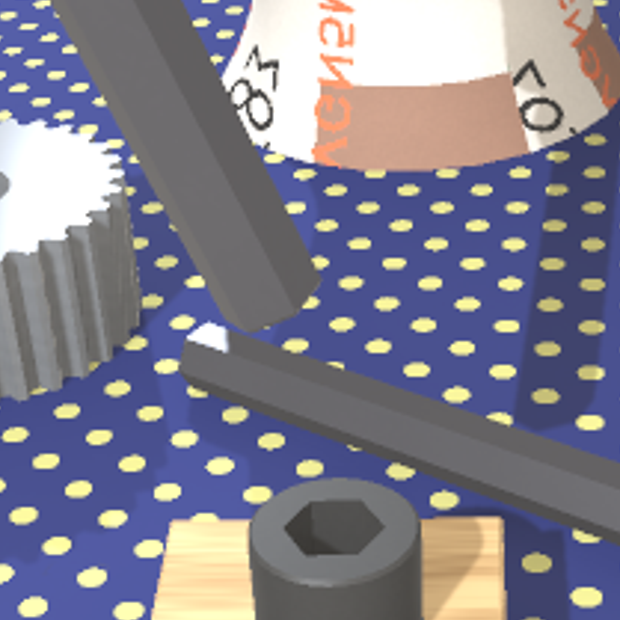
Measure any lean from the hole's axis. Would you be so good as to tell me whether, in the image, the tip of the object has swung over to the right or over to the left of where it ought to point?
It has swung 21° over to the right.

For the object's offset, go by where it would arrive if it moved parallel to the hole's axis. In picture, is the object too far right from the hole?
No

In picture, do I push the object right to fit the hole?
Yes

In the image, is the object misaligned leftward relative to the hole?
Yes

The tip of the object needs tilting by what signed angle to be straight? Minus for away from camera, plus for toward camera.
-3°

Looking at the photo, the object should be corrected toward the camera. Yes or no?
No

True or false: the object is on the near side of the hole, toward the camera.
True
